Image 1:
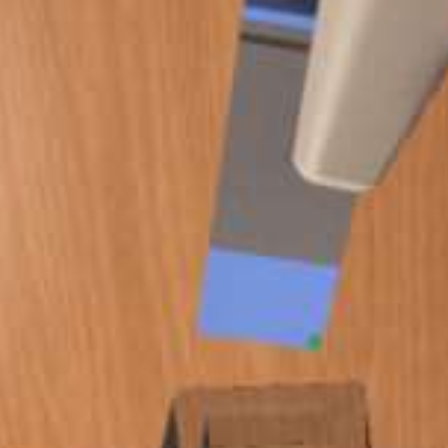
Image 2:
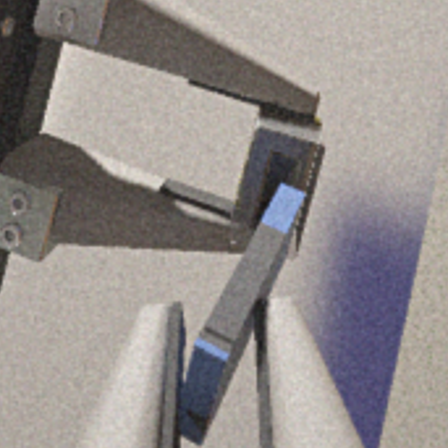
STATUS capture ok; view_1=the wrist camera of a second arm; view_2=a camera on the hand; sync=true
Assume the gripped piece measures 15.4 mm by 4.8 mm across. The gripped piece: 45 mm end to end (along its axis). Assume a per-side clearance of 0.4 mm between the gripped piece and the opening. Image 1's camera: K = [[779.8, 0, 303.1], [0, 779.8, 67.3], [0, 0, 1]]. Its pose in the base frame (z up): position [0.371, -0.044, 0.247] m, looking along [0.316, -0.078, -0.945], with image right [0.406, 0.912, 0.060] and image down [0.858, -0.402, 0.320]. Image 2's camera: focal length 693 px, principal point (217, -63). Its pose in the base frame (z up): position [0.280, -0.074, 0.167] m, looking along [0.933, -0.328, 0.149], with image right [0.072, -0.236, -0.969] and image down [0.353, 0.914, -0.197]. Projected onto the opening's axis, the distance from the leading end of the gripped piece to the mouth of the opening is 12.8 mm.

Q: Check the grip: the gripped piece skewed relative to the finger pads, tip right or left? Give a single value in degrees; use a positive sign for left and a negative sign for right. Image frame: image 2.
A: -19
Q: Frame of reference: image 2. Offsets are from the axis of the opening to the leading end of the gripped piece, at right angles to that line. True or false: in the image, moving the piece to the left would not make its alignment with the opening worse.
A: True
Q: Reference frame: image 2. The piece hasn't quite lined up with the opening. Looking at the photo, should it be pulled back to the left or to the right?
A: It should be pulled back to the left.
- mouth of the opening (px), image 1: (266, 424)
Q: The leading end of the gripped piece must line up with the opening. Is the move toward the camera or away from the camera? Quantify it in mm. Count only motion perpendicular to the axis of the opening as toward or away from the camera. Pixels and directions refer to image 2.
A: toward, 0.3 mm
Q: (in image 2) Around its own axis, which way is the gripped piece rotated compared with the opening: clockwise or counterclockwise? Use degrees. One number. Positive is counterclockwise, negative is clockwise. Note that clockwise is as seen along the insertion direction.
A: -1
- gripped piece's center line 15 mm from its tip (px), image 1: (277, 238)
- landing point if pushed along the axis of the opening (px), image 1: (265, 413)
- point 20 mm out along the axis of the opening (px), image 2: (273, 234)
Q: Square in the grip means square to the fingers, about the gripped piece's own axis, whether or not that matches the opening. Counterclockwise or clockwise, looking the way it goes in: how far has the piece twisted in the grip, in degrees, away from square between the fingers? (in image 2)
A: clockwise, 19 degrees
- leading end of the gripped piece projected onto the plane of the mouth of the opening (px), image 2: (284, 195)
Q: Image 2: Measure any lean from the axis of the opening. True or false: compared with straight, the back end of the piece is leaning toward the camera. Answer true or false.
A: false
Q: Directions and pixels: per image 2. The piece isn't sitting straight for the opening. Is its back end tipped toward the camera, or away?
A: Away
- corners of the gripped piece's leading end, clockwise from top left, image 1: (202, 306), (319, 323), (319, 352), (196, 334)
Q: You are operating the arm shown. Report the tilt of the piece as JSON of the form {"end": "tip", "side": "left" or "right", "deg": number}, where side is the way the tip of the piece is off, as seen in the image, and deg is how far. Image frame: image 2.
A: {"end": "tip", "side": "right", "deg": 15}
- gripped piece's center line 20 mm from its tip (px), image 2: (253, 283)
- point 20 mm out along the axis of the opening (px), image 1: (256, 287)
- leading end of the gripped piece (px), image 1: (259, 328)
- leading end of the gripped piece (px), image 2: (284, 220)
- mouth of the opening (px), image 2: (275, 194)
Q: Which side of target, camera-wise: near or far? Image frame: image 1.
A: Far.
